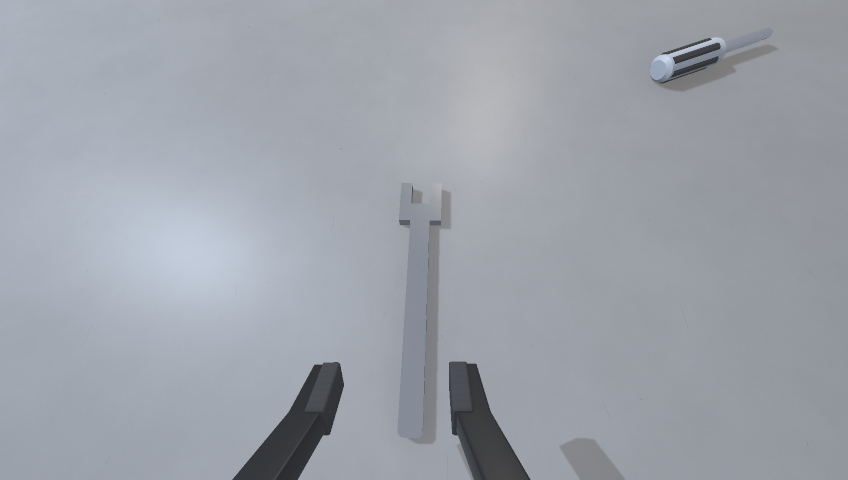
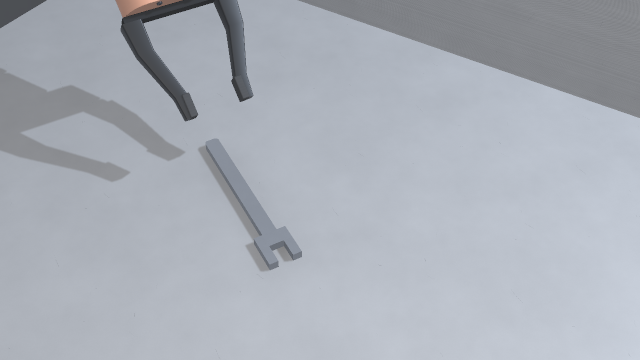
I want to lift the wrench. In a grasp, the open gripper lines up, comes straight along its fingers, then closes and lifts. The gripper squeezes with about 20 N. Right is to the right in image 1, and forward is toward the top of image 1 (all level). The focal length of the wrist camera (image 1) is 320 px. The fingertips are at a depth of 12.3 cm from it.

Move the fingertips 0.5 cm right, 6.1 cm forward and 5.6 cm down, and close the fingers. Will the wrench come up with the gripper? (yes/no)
yes
